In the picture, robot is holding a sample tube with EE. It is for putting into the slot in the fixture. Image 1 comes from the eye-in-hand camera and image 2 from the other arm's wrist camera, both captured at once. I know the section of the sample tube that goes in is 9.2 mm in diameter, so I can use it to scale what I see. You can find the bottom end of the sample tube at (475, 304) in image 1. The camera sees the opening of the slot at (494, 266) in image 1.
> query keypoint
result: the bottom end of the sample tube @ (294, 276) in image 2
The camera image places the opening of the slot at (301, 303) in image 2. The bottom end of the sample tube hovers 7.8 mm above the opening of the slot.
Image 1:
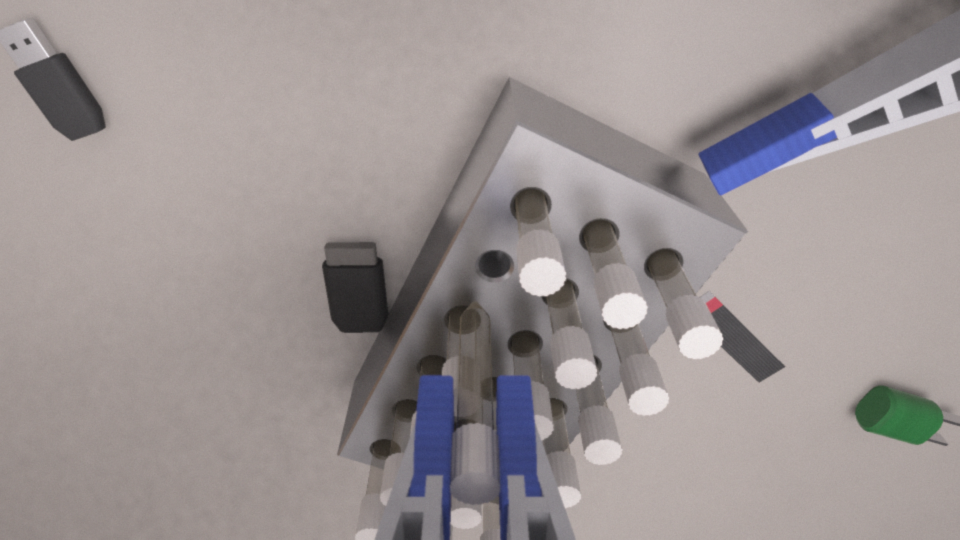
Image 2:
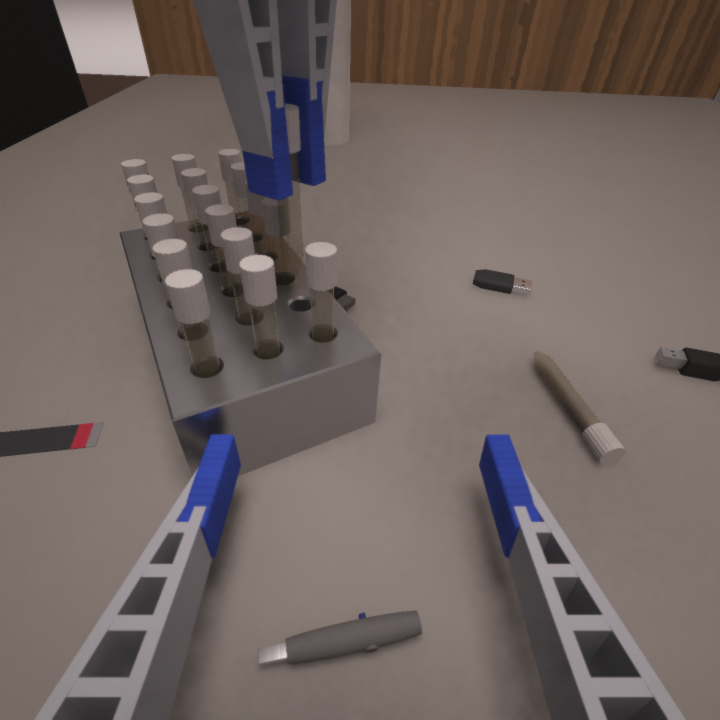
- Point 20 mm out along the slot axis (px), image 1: (496, 303)
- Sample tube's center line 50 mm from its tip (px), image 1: (475, 424)
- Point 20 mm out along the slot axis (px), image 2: (298, 264)
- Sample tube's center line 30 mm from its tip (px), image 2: (289, 213)
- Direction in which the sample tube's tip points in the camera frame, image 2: [-0.04, 0.75, 0.66]
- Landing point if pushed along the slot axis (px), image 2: (295, 290)
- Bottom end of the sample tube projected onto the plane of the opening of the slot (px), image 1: (475, 290)
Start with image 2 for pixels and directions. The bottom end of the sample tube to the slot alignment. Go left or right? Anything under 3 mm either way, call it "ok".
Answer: ok
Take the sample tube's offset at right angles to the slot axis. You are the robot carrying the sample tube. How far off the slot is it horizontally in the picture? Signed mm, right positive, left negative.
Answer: -2.2 mm
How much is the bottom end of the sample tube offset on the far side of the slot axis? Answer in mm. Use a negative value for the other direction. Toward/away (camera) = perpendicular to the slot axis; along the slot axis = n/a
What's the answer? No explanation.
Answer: +10.8
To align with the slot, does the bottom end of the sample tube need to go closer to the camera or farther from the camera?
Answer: Closer
